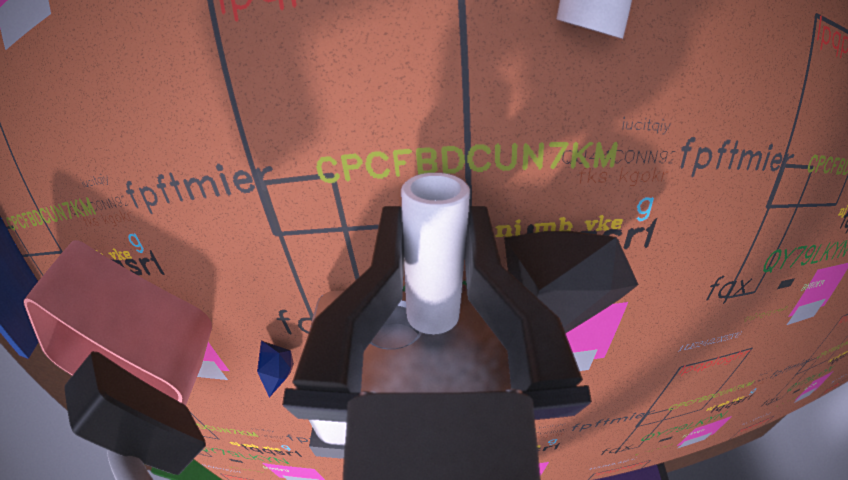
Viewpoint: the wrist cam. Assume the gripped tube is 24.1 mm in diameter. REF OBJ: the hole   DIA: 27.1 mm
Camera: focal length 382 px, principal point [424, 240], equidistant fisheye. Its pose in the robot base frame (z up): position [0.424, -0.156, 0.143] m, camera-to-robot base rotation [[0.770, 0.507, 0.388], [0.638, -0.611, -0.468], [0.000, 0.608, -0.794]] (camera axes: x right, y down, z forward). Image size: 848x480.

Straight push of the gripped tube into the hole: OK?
No. Shift the gripped tube 19.3 mm left and 1.5 mm farther from the camera. Then push it straight in.

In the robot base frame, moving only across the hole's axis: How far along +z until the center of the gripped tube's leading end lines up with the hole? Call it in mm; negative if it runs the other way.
-0.6

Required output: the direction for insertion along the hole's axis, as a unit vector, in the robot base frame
[0.64, -0.77, 0.00]

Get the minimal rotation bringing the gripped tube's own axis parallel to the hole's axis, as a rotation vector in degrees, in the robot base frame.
[0, 0, 0]
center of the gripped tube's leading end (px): [432, 313]
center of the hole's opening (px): [391, 323]
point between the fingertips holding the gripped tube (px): [434, 226]
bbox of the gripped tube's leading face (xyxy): [406, 295, 458, 334]
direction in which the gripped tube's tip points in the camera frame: [0.00, 0.79, 0.61]
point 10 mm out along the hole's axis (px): [390, 309]
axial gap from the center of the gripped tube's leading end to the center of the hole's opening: 7.6 mm
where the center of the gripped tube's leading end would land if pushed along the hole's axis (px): [432, 324]
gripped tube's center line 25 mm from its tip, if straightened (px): [433, 273]
